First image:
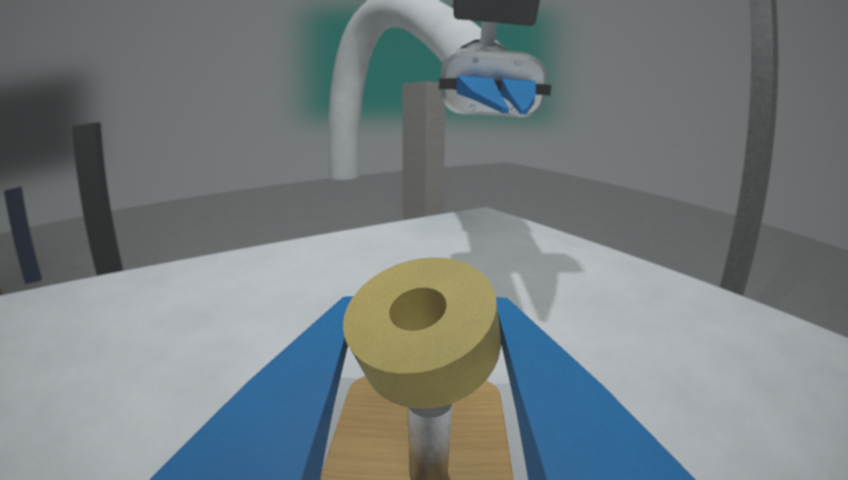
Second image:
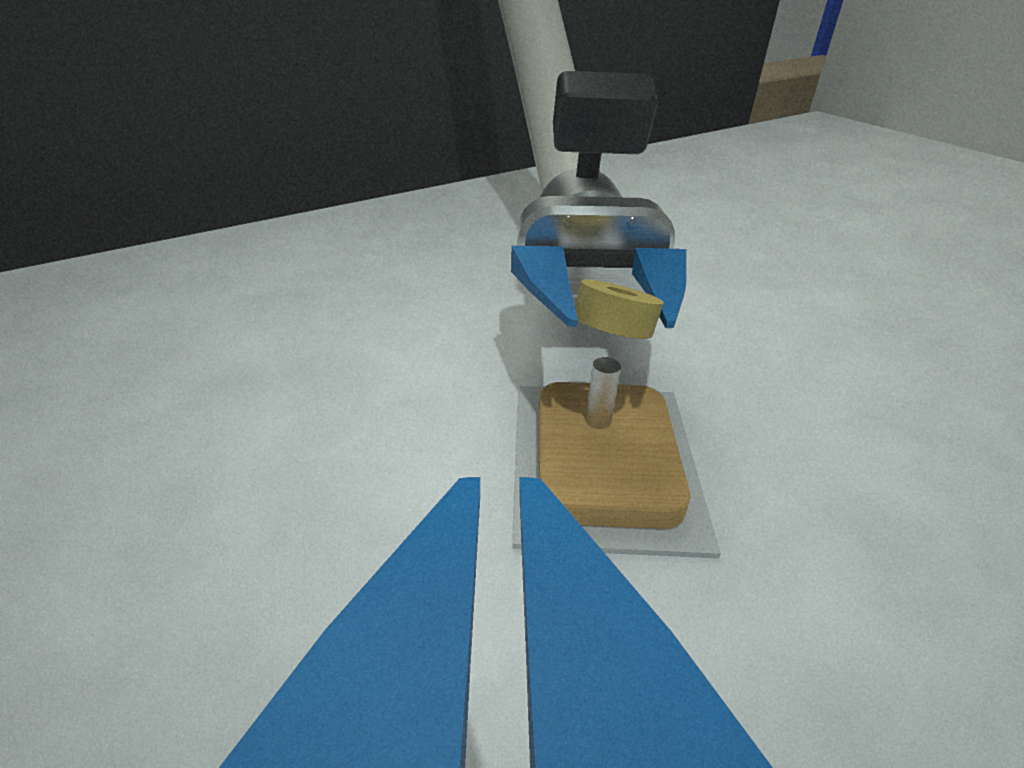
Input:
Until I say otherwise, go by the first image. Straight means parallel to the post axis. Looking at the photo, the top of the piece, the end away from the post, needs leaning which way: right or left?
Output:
right
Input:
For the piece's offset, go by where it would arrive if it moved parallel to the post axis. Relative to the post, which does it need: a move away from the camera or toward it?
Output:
away
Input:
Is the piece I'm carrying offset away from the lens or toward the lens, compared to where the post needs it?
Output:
It's offset toward the lens.
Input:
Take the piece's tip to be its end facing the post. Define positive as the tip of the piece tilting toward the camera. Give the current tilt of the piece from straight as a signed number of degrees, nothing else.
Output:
-18
